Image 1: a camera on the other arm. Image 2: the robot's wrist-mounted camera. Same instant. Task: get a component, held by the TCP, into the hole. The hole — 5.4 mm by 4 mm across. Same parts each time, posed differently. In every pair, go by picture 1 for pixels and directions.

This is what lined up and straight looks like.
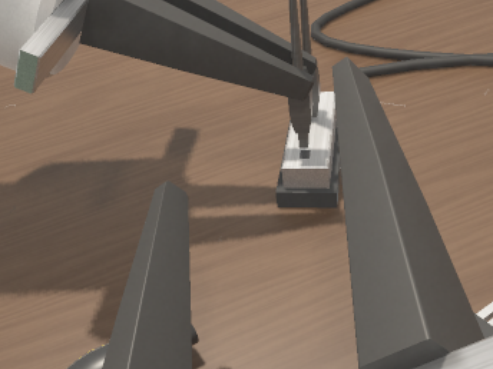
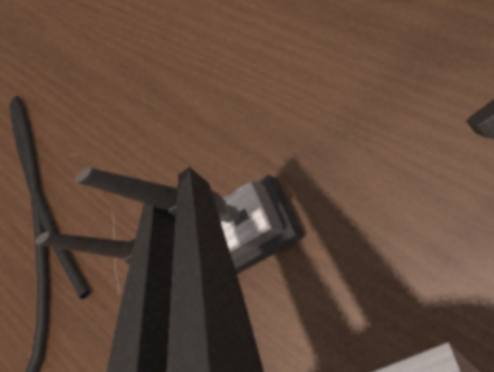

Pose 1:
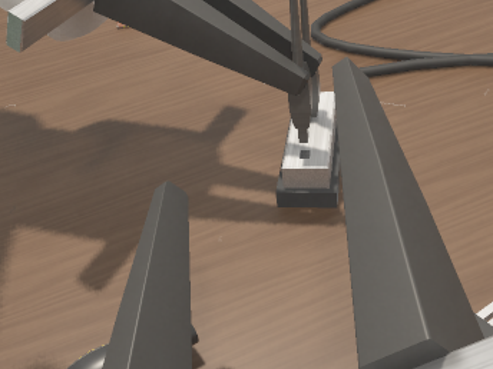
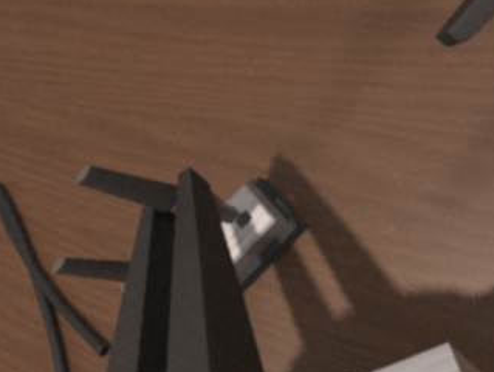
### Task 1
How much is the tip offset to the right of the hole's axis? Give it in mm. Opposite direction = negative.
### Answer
0.0

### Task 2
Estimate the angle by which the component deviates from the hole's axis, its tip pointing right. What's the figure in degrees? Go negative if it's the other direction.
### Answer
0

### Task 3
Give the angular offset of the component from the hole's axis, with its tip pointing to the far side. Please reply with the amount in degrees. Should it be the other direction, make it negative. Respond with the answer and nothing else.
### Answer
0

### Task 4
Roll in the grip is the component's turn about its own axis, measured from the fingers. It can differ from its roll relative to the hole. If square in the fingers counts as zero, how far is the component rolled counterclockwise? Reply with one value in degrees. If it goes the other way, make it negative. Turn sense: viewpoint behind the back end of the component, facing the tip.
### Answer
16

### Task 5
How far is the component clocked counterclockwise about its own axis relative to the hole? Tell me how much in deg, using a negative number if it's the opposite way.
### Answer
0

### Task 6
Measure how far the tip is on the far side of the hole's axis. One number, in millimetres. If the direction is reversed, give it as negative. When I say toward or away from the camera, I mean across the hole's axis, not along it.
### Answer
-0.3

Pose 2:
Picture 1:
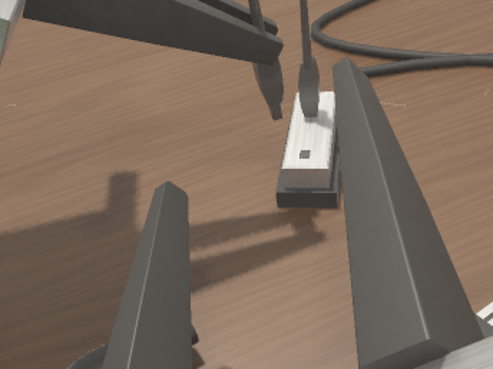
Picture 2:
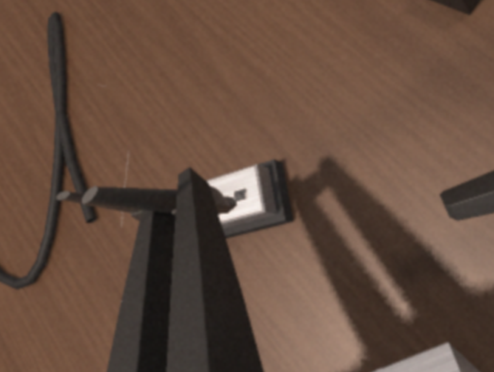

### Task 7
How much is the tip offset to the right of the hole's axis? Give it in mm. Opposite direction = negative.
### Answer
-9.0

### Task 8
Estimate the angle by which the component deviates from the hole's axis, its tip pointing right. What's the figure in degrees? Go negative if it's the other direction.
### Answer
4

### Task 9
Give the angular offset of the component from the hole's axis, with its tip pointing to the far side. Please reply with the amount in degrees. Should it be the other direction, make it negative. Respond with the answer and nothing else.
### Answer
0

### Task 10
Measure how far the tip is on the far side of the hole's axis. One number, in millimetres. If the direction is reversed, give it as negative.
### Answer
-5.7
